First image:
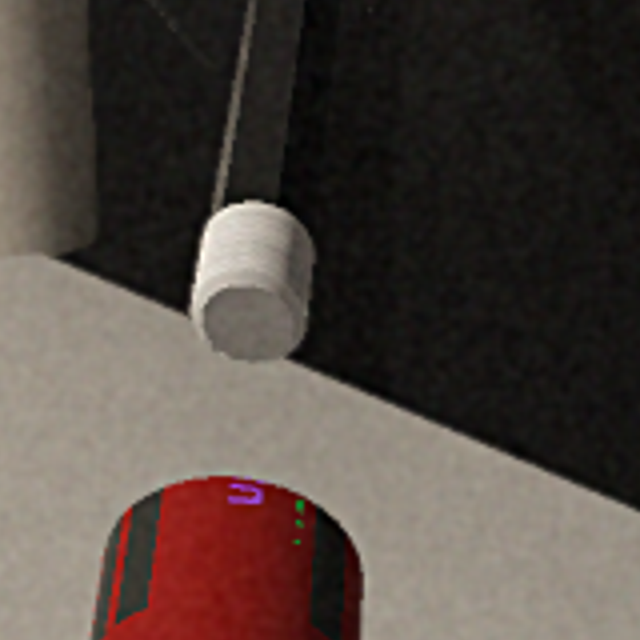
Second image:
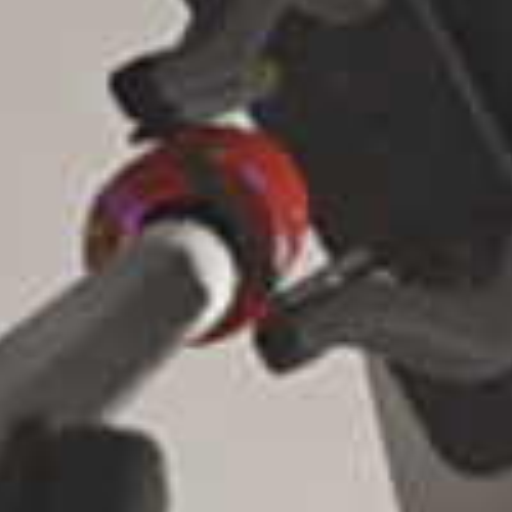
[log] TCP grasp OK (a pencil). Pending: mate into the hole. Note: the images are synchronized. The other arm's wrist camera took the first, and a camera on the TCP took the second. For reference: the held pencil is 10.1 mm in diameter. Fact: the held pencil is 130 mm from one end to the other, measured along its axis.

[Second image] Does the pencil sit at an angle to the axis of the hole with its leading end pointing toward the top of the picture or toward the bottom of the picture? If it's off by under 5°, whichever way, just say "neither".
neither

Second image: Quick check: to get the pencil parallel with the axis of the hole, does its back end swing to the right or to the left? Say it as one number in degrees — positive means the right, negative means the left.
+1

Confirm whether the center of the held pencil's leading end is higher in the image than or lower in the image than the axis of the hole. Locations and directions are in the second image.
higher

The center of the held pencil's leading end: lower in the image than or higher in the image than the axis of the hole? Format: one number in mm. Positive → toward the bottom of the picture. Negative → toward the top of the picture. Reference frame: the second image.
-2

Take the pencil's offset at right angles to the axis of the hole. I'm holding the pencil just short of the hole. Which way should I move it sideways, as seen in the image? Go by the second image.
Left.

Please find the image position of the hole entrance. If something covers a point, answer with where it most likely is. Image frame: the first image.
[235, 572]

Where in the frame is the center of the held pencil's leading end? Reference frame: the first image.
[247, 323]

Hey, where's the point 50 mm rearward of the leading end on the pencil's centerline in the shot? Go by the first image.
[287, 52]

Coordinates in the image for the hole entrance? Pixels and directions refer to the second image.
[182, 249]

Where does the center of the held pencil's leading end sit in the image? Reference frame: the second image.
[177, 275]

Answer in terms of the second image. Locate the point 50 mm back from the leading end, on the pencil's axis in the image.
[78, 363]

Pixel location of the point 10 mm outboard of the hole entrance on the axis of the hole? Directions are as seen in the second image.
[170, 263]

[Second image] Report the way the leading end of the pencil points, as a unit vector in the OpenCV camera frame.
[-0.04, -0.19, 0.98]

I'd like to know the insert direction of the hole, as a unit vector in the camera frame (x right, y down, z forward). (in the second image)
[-0.07, -0.20, 0.98]

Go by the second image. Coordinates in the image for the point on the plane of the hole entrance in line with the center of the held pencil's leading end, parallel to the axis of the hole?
[213, 234]

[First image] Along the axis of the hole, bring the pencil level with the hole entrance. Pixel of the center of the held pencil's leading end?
[225, 539]

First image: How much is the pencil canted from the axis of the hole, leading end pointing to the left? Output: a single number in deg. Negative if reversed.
+1
